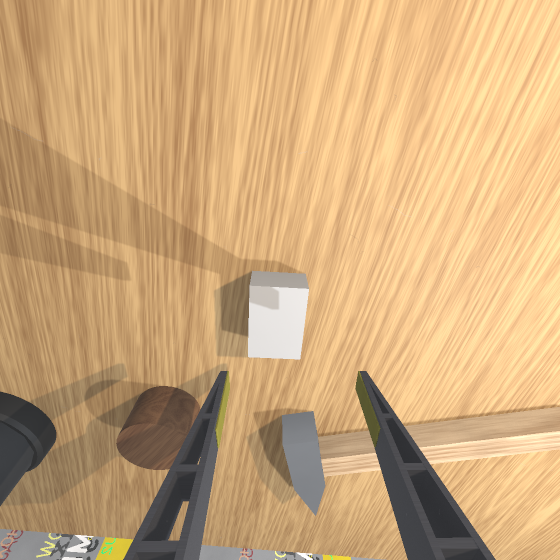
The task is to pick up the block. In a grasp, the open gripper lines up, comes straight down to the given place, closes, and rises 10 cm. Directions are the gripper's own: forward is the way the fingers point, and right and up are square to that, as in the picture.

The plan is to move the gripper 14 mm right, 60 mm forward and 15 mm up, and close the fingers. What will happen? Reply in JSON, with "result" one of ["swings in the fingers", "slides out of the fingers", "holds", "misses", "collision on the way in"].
{"result": "collision on the way in"}
